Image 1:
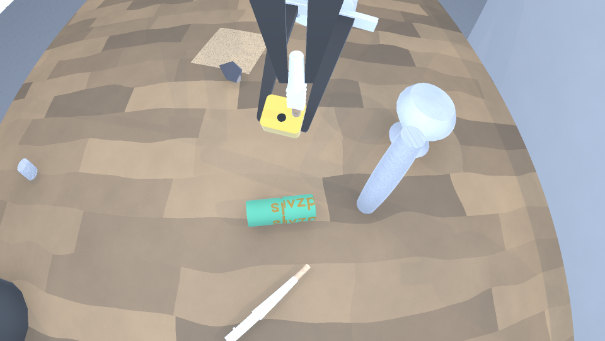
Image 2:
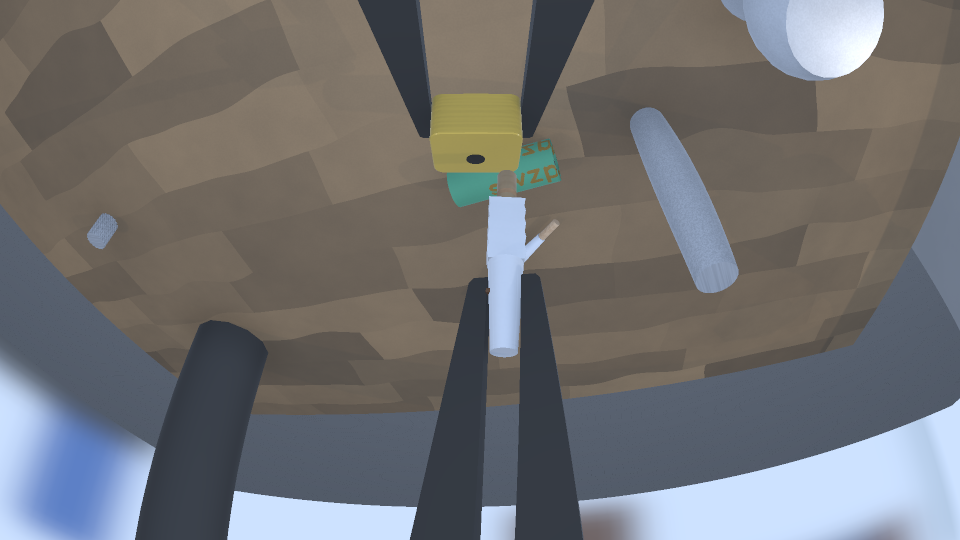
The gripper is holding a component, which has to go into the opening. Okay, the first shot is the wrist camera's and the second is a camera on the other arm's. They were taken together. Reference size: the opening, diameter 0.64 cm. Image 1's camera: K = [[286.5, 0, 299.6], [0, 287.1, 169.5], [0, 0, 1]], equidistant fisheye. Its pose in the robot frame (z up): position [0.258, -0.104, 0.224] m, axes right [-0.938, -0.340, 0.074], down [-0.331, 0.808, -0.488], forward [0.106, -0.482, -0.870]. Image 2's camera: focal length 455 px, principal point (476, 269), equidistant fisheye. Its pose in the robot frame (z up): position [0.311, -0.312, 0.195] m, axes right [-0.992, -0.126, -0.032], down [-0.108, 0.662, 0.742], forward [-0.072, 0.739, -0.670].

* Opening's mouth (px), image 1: (281, 117)
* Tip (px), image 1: (296, 113)
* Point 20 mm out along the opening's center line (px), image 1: (279, 109)
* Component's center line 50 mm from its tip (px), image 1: (296, 67)
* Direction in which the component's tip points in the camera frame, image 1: [-0.01, 0.31, 0.95]
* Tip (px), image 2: (507, 175)
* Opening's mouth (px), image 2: (475, 159)
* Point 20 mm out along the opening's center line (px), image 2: (475, 212)
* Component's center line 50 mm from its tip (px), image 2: (504, 318)
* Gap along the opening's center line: 8.2 mm
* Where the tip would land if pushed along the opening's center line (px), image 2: (506, 154)
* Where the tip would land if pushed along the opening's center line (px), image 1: (296, 116)
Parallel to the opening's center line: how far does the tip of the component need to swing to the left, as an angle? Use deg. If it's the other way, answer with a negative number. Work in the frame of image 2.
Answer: 2
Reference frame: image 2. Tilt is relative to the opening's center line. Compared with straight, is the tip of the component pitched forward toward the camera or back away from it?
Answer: The tip is pitched back away from the camera.
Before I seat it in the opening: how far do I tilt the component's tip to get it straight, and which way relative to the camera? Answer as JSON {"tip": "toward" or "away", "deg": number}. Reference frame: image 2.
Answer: {"tip": "toward", "deg": 13}
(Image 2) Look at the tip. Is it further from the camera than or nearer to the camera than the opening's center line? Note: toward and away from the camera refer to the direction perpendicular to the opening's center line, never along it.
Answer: Nearer
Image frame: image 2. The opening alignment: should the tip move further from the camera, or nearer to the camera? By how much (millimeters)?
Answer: Further, 2.7 mm
